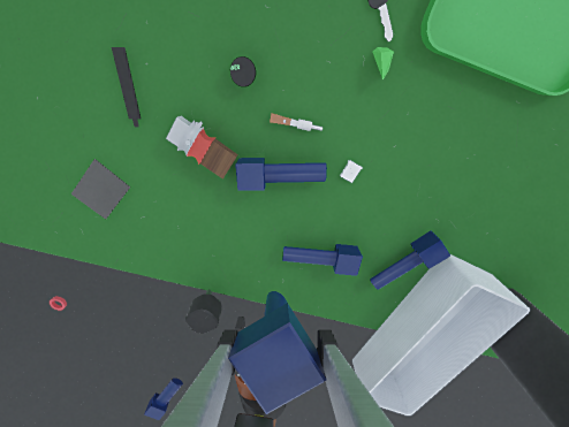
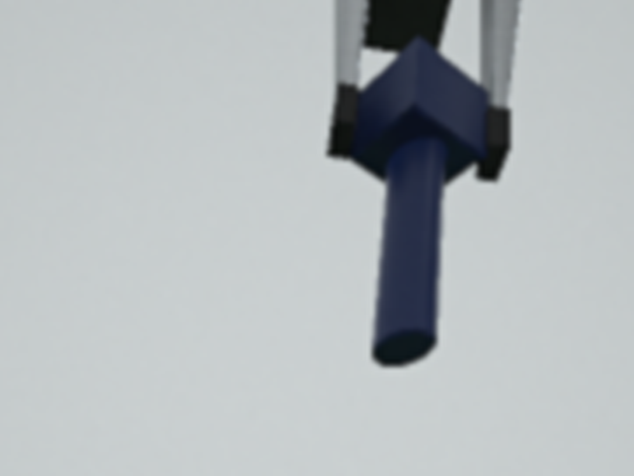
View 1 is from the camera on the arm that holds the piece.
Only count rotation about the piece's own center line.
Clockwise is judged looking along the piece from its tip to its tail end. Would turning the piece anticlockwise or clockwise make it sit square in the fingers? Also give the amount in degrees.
32 deg anticlockwise
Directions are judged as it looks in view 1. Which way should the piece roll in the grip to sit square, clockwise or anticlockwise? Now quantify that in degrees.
32 deg clockwise
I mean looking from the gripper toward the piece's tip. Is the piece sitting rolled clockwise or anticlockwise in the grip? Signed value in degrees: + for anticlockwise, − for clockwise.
32
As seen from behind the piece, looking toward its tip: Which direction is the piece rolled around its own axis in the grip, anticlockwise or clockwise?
Anticlockwise
